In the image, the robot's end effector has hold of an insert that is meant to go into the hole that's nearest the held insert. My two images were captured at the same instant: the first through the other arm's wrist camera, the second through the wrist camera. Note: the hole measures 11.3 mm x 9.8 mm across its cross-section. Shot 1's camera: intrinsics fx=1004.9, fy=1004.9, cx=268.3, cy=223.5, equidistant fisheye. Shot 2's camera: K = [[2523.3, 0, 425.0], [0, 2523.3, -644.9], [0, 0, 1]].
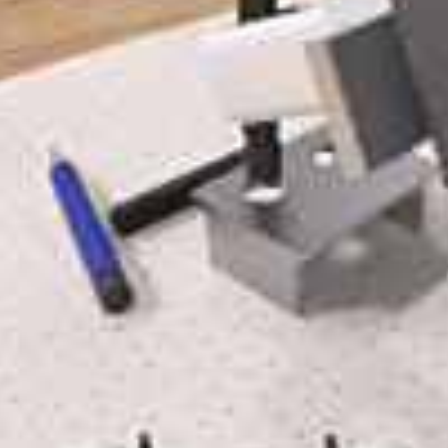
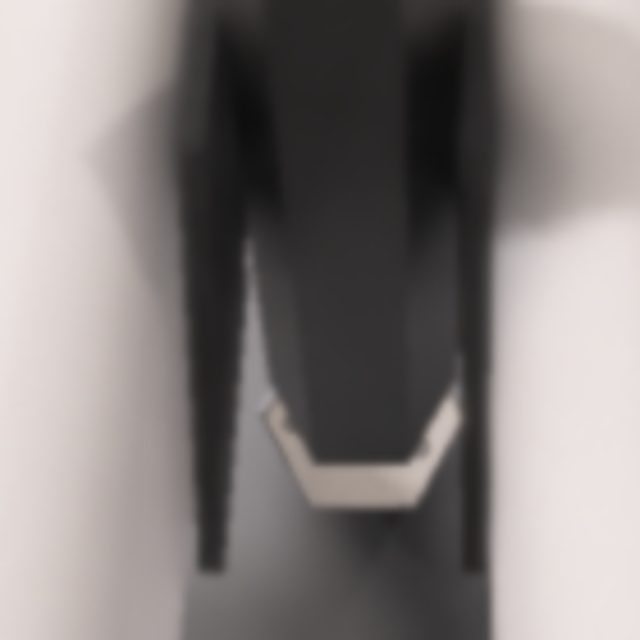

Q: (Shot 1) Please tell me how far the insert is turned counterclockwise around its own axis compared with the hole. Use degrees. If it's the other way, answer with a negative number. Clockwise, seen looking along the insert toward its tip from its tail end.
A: 0
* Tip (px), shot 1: (263, 176)
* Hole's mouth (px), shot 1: (264, 189)
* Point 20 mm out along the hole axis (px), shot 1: (261, 125)
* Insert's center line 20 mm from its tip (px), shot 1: (260, 110)
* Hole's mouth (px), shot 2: (363, 410)
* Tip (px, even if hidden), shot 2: (362, 382)
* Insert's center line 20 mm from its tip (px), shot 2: (355, 245)
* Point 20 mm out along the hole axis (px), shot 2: (354, 279)
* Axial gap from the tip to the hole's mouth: 4.3 mm
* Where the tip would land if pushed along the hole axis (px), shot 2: (364, 408)
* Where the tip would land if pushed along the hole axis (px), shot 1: (263, 189)

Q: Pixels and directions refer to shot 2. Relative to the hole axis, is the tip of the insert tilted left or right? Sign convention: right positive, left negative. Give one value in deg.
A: 0
